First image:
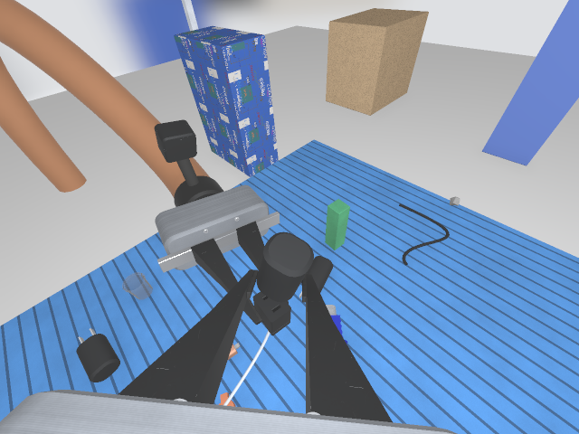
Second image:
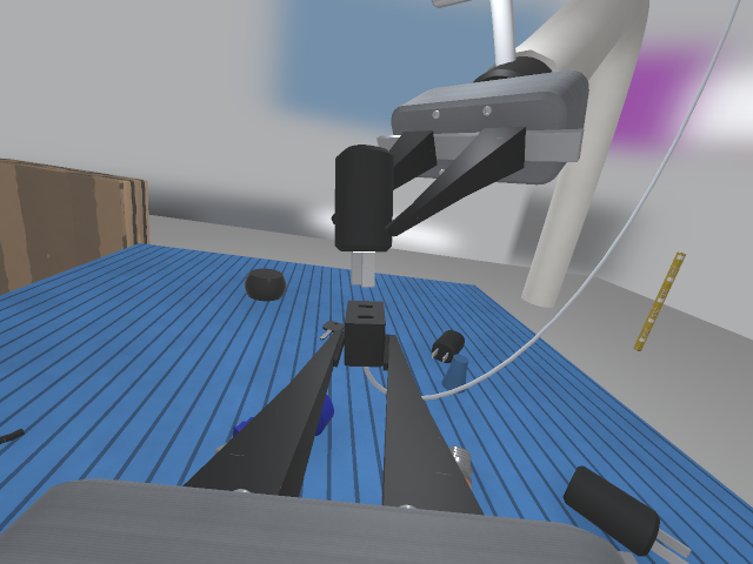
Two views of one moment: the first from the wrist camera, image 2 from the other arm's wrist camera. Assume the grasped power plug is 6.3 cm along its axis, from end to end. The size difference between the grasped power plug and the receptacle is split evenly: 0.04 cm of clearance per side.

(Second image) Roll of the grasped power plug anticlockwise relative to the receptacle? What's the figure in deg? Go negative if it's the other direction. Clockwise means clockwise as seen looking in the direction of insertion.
+24

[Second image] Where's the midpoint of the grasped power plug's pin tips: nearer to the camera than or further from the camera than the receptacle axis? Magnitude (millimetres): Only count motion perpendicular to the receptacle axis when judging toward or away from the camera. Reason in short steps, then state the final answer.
The second image: tip at [362, 285], receptacle at [365, 311]
The first image: tip at [273, 291], receptacle at [271, 302]
Let g be the gap along the axis, d the offset away from the second image's camera, and s the offset to the right in the second image
s ≈ -2.0 mm
In the second image it looks 12.4 mm out along the axis: 0.91 g + 0.42 d = 12.4
In the first image it looks 7.5 mm out along the axis: 0.49 g - 0.74 d - 0.46 s = 7.5
Solving: g = 13.6 mm, d = 0.1 mm
Answer: 0.1 mm further

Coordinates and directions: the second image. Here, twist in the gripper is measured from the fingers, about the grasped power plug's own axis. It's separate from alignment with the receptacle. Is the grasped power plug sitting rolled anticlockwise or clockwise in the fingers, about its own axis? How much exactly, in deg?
24 degrees clockwise

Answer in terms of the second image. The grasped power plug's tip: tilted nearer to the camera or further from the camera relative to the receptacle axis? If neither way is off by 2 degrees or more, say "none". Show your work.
If it were straight, the grasped power plug would be seen about 70° from end-on
It's seen about 85° from end-on
Its tail end leans 85 - 70 = 15° further from the camera, so its tip points nearer to the camera
Answer: Nearer
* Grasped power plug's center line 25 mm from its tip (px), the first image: [278, 278]
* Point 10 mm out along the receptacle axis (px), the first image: [271, 295]
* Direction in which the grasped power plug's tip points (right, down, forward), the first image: [-0.19, 0.60, 0.78]
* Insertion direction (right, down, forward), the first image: [-0.02, 0.75, 0.66]
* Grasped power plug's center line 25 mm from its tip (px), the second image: [363, 234]
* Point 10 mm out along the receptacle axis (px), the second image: [366, 293]
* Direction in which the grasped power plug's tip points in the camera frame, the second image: [-0.02, 1.00, 0.07]
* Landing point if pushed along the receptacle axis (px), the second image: [361, 311]
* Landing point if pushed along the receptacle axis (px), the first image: [273, 301]
